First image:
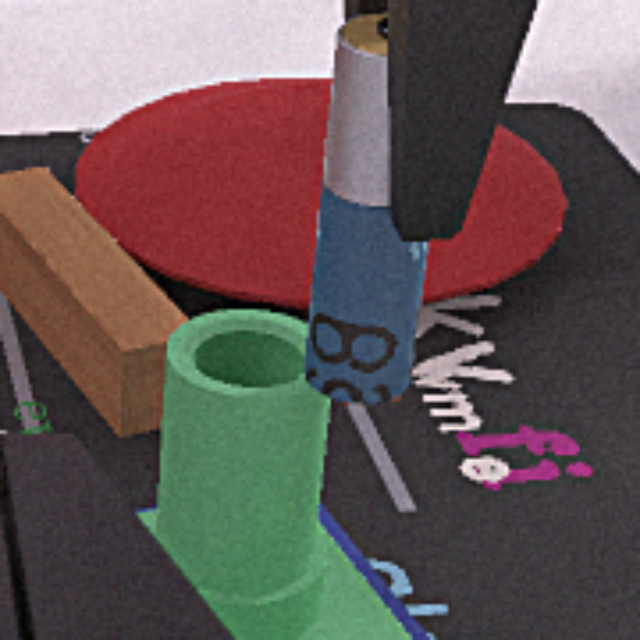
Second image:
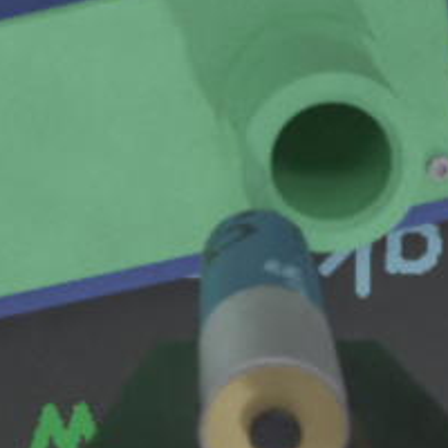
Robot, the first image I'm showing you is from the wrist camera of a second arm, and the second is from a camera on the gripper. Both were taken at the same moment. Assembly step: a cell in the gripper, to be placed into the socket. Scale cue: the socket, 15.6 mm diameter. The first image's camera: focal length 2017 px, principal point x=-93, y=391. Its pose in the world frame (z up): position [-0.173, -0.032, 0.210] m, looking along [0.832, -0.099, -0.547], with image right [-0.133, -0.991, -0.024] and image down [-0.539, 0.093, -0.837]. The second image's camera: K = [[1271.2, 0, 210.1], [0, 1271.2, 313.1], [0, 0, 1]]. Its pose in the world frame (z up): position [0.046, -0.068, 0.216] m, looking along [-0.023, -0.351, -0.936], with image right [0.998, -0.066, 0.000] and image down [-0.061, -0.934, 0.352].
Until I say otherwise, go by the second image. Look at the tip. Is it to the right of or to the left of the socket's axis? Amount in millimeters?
12 mm left
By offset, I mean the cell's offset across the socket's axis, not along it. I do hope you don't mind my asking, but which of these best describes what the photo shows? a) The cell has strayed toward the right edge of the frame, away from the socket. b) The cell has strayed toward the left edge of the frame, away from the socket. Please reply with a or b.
b
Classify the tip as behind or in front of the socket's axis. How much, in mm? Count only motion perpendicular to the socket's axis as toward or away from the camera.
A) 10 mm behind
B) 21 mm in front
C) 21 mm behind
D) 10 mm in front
A
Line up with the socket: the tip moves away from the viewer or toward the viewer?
toward
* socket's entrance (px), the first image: x=250, y=352
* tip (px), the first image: x=356, y=377
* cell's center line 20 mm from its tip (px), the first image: x=371, y=248
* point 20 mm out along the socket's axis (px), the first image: x=260, y=226
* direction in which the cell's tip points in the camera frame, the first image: [0.02, 0.84, 0.55]
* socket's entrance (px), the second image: x=331, y=164
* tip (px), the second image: x=256, y=261
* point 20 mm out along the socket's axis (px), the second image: x=347, y=208
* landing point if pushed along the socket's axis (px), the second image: x=256, y=259
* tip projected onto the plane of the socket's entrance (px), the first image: x=355, y=383
